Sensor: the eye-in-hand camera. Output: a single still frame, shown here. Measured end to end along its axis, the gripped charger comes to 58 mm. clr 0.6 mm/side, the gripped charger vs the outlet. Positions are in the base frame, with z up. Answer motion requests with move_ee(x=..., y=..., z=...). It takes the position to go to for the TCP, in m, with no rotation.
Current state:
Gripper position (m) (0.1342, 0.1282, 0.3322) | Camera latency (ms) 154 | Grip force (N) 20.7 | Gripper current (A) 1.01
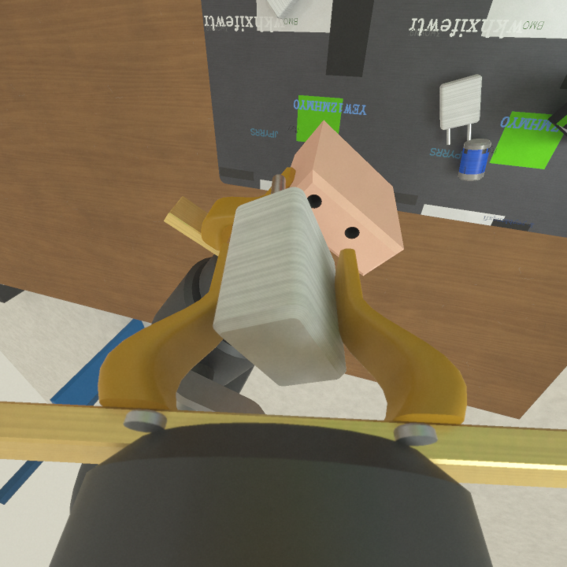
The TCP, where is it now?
(0.1342, 0.1282, 0.3322)

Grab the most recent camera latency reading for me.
154 ms
